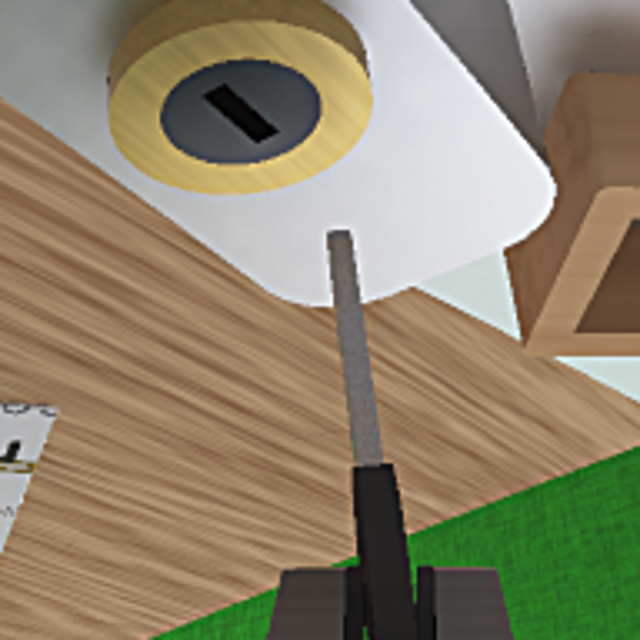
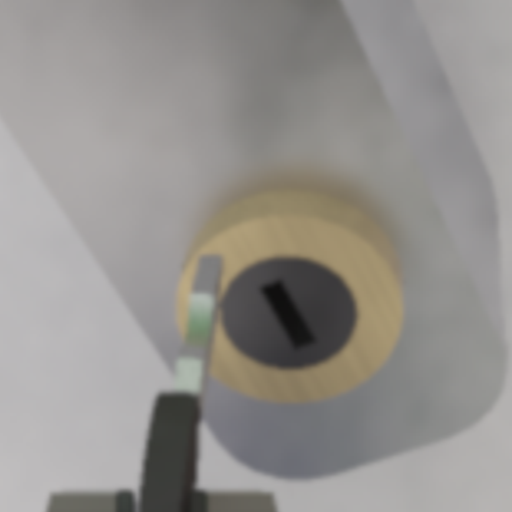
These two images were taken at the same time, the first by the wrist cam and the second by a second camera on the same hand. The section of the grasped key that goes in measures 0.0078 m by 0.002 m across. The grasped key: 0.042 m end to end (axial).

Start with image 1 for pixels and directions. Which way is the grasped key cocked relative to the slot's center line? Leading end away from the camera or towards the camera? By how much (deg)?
0 degrees

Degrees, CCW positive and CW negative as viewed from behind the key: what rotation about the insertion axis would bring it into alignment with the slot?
31°

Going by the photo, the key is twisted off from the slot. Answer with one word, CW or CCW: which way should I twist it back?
CCW

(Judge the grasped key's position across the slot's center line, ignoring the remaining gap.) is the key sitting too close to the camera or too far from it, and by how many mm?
too far from the camera, 10.1 mm

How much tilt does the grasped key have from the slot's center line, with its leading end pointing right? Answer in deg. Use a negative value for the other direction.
0

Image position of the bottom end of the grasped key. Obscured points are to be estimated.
[338, 237]

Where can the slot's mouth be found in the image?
[241, 114]

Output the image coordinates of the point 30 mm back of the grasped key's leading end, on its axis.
[379, 543]

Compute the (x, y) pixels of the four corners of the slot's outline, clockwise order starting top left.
[200, 95], [224, 82], [280, 132], [256, 143]

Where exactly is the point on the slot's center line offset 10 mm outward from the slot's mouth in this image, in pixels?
[249, 203]

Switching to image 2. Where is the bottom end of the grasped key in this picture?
[211, 265]

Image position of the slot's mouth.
[288, 314]

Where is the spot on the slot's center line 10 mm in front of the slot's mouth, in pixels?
[281, 377]

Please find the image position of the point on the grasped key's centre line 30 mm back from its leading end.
[173, 486]

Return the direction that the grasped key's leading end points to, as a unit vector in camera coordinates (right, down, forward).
[0.12, -0.73, 0.67]

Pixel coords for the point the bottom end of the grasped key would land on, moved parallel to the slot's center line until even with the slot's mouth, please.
[219, 222]

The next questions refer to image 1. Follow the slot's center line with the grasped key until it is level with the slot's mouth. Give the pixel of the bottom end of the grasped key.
[329, 176]

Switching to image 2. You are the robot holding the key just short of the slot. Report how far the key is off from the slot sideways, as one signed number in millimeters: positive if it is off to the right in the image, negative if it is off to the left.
-7.9 mm

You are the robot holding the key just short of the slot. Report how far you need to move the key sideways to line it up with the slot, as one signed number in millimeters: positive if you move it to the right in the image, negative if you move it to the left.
+7.9 mm

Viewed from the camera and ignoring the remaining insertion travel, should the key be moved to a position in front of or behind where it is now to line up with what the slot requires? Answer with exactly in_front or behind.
behind
